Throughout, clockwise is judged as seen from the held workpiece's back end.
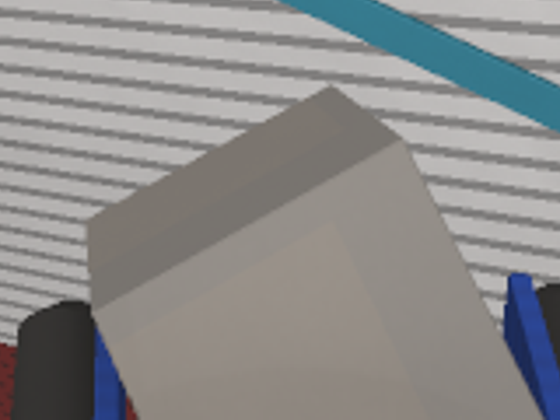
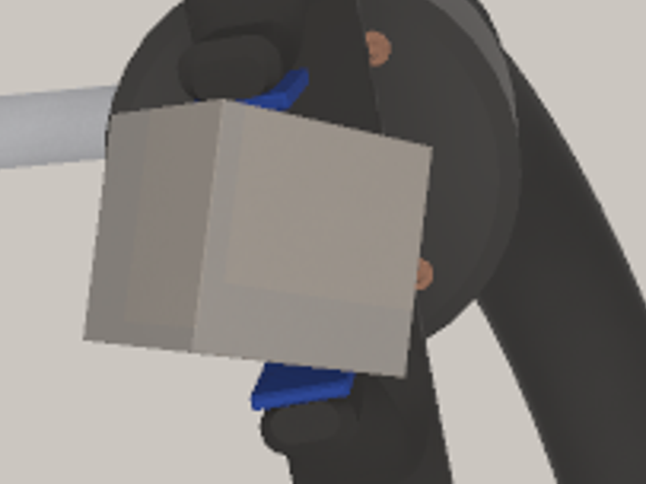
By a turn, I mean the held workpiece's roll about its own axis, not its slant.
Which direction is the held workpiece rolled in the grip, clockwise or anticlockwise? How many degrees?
Anticlockwise, 24.3 degrees

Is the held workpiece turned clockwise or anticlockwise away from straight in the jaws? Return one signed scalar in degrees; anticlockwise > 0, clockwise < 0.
24.3

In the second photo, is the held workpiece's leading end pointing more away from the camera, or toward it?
Toward
